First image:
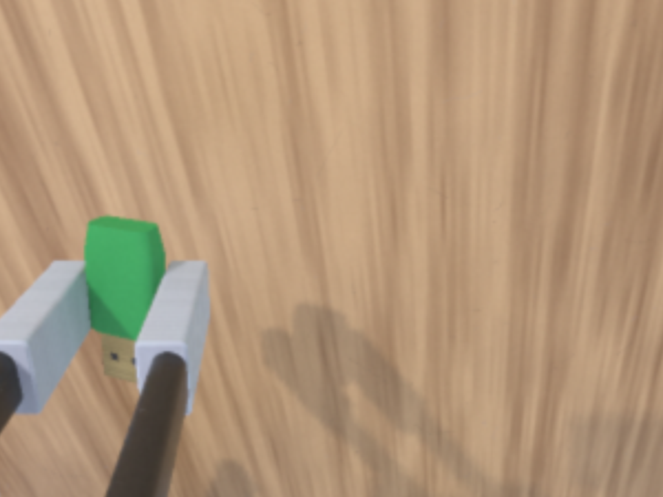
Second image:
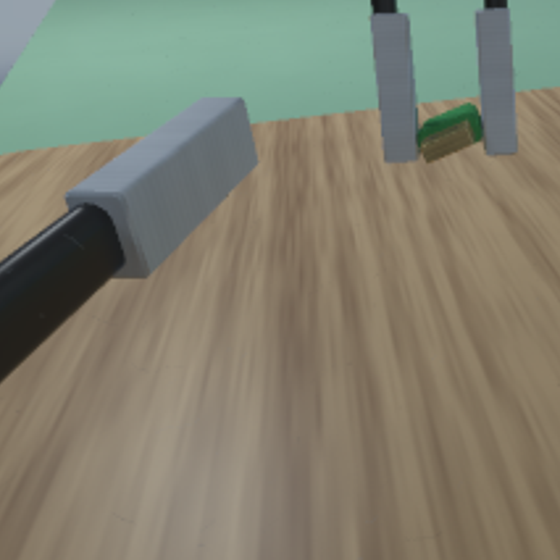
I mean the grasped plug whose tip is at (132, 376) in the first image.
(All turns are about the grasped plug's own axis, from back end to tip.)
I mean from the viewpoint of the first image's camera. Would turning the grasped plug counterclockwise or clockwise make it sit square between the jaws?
counterclockwise
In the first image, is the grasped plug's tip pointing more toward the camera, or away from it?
away
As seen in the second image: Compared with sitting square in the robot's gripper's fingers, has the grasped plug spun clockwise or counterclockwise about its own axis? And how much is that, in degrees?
counterclockwise, 20°
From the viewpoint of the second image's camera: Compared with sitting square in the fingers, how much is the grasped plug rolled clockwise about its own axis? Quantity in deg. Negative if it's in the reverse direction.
-20
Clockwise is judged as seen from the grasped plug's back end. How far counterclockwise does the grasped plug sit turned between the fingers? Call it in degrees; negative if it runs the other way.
-20
